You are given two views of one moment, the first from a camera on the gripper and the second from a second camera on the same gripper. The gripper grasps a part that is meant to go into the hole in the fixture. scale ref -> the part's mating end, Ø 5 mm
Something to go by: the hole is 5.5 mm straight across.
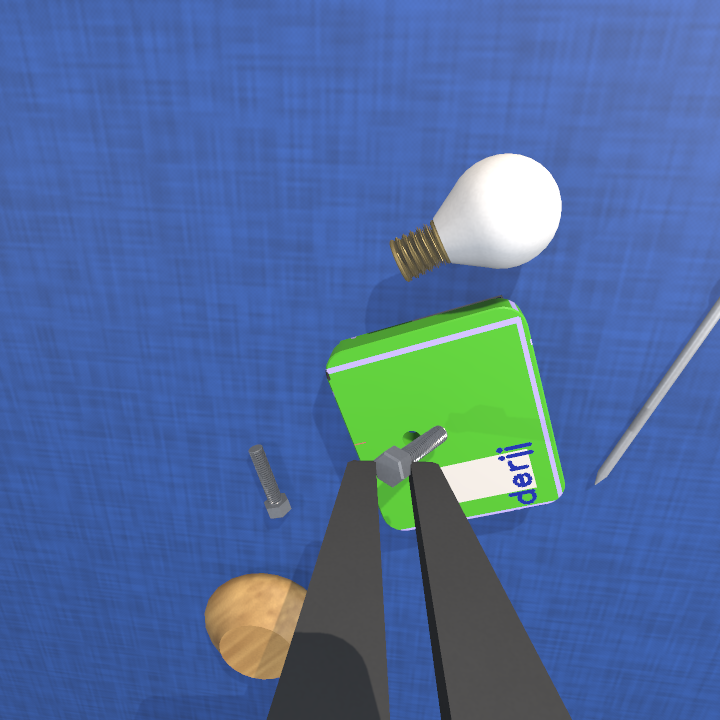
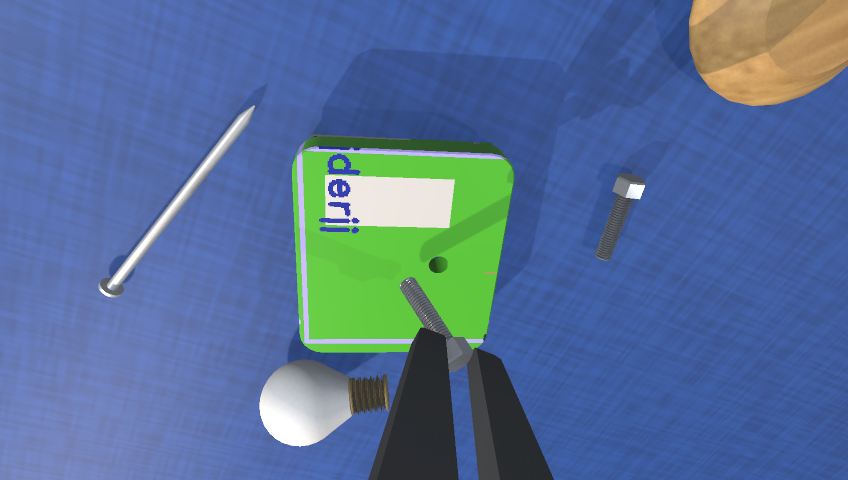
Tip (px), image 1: [439, 433]
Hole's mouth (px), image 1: [412, 438]
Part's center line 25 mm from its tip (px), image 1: [391, 467]
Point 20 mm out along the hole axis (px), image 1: [410, 481]
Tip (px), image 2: [407, 283]
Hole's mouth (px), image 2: [438, 264]
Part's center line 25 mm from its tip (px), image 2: [455, 358]
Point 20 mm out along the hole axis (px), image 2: [448, 308]
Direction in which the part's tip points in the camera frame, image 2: [-0.48, -0.67, 0.56]
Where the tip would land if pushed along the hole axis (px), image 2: [405, 272]
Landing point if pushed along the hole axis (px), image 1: [439, 424]
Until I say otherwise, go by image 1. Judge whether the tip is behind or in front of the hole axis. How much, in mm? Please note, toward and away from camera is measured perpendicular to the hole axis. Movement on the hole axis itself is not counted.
In front, 5.0 mm
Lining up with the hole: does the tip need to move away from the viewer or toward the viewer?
Away
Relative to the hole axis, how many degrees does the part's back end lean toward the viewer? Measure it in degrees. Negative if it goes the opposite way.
10
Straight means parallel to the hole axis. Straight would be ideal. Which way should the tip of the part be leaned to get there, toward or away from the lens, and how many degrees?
Toward the lens, 10°
